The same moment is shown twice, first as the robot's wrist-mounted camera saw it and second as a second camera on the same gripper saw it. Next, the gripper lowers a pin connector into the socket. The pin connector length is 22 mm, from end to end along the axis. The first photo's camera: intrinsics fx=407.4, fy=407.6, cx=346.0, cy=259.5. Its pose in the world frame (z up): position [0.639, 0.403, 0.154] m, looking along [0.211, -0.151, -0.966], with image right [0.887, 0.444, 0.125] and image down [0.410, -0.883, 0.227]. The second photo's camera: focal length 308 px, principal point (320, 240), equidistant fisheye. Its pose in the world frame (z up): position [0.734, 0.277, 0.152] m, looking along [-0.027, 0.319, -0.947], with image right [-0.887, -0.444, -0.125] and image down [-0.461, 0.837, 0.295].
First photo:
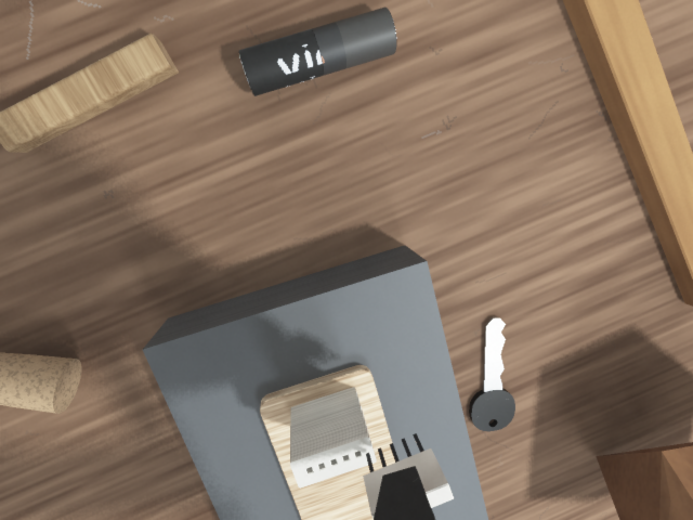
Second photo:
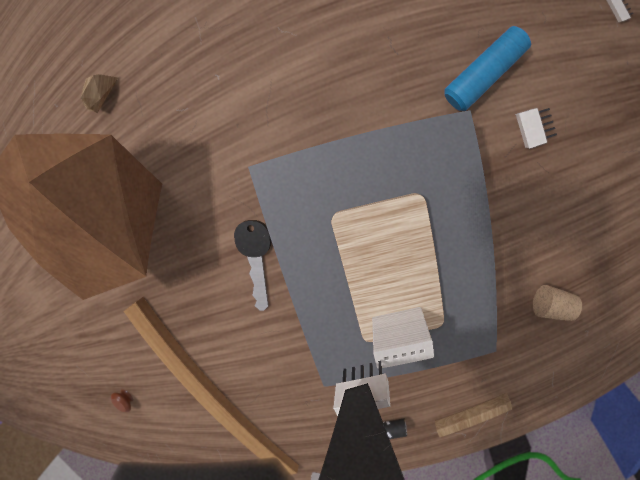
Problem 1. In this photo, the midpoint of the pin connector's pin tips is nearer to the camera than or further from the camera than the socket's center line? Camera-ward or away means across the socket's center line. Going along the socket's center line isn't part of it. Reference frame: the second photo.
Further
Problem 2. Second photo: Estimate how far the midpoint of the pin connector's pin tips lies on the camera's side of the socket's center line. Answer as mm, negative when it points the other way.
-2
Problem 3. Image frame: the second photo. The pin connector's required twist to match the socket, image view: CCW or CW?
CW
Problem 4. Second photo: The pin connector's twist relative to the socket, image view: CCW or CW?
CCW
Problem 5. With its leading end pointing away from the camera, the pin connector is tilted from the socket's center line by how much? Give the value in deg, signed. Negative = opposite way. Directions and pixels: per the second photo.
-2
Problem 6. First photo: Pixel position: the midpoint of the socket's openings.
(333, 462)
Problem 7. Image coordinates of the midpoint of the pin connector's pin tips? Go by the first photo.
(391, 445)
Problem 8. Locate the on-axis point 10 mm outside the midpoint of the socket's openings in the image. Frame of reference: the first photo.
(337, 490)
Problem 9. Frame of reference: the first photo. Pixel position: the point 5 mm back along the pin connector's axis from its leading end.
(395, 457)
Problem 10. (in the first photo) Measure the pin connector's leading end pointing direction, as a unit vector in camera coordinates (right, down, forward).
[-0.11, -0.19, 0.97]
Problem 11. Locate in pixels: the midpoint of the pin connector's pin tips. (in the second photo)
(362, 365)
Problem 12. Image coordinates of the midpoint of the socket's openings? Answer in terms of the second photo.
(404, 355)
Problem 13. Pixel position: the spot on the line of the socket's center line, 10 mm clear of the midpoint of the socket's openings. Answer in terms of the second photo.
(407, 372)
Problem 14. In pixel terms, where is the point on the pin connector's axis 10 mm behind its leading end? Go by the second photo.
(362, 383)
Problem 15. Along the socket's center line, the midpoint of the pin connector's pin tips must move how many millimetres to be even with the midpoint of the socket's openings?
1 mm
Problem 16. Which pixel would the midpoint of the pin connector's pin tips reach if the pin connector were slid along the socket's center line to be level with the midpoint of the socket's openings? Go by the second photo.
(362, 363)
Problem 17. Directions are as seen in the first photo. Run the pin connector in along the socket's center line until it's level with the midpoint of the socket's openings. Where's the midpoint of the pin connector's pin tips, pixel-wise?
(390, 442)
